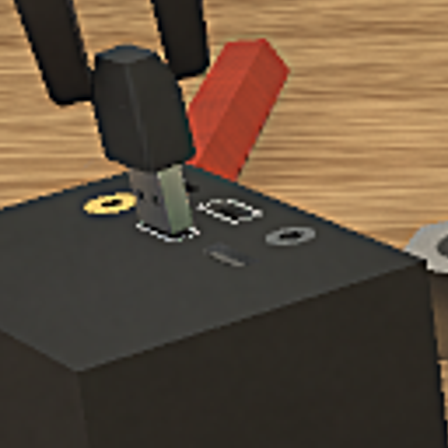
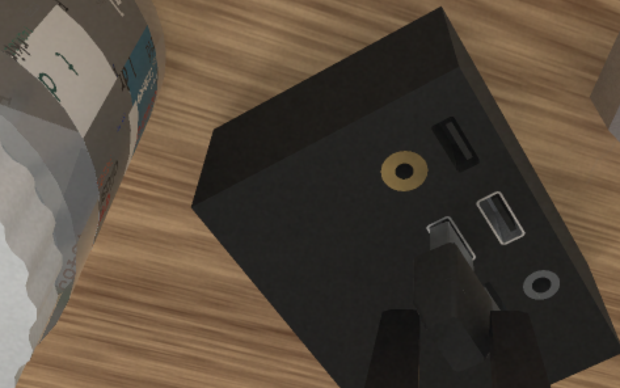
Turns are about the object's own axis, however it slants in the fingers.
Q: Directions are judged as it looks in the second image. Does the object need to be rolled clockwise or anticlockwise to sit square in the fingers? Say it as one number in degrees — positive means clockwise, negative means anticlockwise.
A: 28
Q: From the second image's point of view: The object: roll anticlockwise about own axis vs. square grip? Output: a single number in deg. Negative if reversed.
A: 28
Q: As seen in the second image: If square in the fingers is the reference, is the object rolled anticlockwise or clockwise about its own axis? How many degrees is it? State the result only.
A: 28 degrees anticlockwise
